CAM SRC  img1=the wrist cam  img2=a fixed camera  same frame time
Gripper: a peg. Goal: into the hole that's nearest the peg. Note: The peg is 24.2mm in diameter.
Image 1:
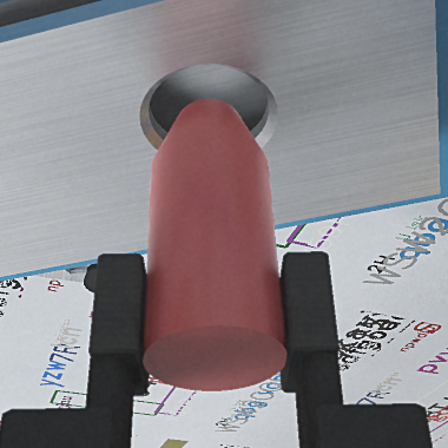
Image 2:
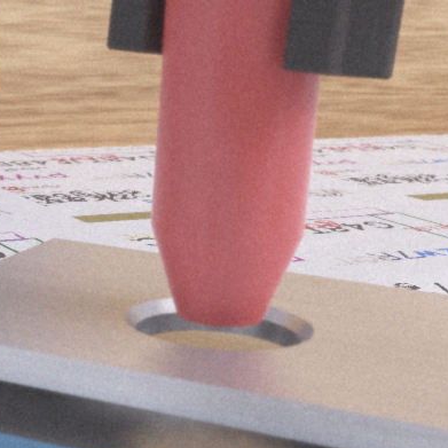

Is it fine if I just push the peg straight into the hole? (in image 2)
Yes. It's lined up and straight, so push it straight in.
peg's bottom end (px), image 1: [208, 122]
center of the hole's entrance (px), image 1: [209, 119]
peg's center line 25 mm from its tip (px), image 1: [211, 211]
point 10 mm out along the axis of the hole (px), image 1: [210, 152]
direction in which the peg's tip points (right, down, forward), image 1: [-0.03, -0.79, 0.61]
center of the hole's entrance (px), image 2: [218, 322]
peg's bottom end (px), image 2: [219, 315]
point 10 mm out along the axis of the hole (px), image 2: [223, 262]
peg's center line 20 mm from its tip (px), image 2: [229, 193]
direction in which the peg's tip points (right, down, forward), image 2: [-0.04, 0.96, 0.27]
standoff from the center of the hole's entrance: 1.2 mm
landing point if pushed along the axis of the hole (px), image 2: [218, 322]
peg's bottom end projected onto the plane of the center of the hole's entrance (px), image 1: [208, 118]
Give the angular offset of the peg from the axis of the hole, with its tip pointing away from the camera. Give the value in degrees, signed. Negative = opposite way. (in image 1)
0
